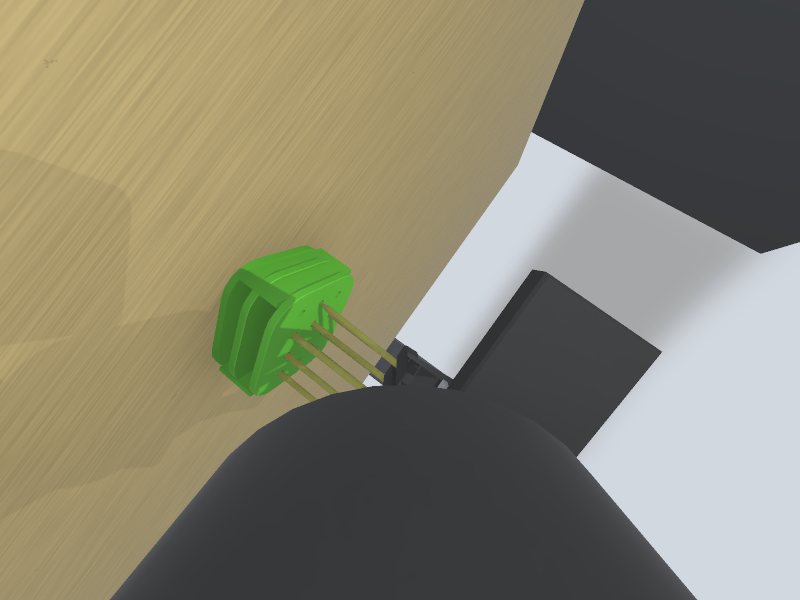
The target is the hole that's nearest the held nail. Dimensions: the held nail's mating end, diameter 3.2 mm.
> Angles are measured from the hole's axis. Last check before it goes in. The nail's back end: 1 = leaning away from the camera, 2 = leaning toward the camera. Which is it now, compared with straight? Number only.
2

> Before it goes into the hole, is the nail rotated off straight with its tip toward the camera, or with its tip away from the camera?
It's rotated with its tip away from the camera.

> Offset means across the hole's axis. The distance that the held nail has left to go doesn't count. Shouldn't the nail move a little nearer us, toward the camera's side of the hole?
No

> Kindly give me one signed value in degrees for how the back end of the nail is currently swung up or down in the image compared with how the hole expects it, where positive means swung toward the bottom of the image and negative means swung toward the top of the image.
+2°
